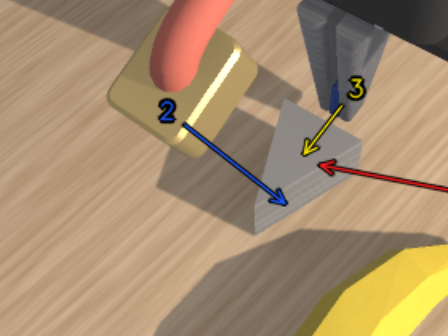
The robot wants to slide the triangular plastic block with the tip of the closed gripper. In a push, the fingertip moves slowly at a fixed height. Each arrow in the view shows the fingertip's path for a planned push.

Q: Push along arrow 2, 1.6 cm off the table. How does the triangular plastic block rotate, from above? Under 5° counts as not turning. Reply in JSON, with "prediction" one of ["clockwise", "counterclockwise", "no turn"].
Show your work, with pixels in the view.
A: The push goes from (184, 124) to (284, 203).
In the view, it goes mostly right.
The center of mass is at (300, 162). Projected to the push's height, it's at (300, 157).
The push's line passes below the center of mass.
Pushing right, below the center of mass, turns it counterclockwise.
Answer: {"prediction": "counterclockwise"}
